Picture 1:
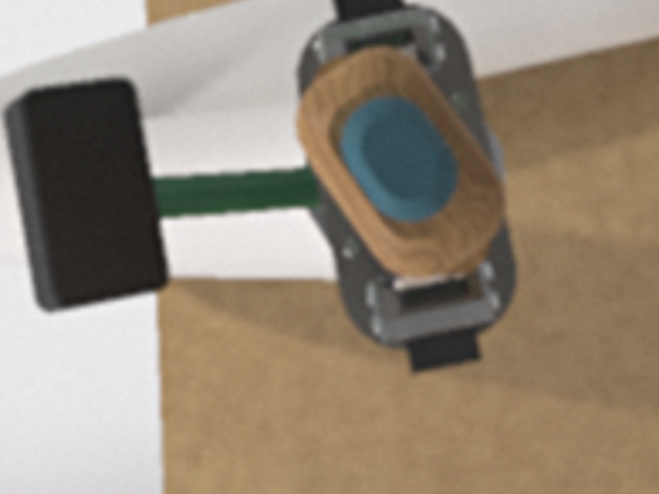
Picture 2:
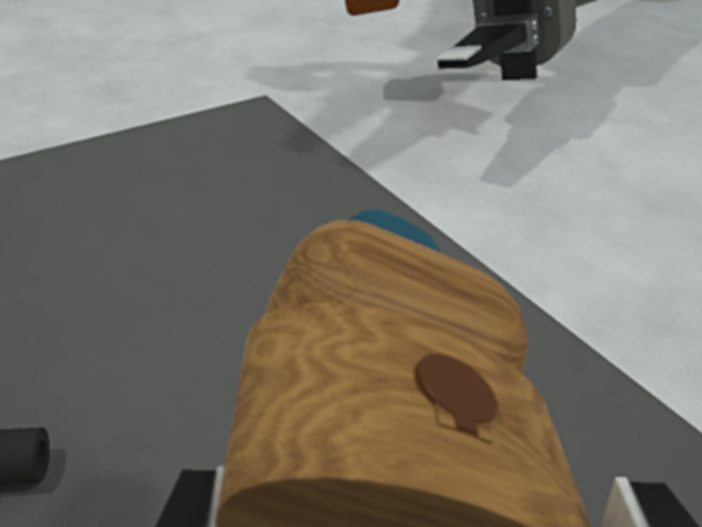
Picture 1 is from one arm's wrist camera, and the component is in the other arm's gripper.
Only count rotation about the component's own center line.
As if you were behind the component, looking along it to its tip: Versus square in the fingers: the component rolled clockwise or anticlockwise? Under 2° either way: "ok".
Clockwise
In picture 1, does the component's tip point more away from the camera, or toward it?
Toward
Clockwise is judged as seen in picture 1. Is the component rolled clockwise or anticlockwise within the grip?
Anticlockwise
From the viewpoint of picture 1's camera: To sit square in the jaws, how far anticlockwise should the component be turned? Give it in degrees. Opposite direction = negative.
-24
